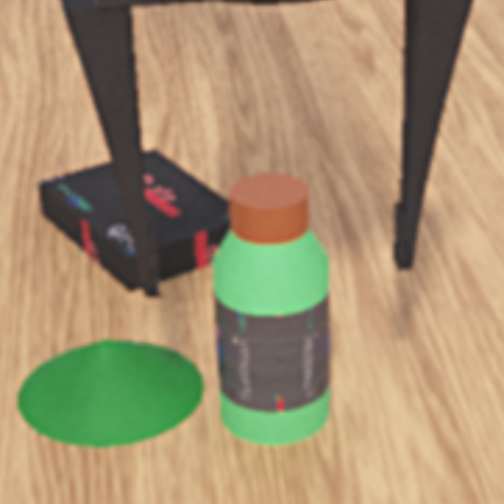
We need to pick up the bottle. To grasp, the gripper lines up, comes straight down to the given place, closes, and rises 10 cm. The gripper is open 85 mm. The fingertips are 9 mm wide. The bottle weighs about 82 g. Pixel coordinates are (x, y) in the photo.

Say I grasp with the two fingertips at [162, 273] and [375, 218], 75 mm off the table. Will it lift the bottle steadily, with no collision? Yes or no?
Yes
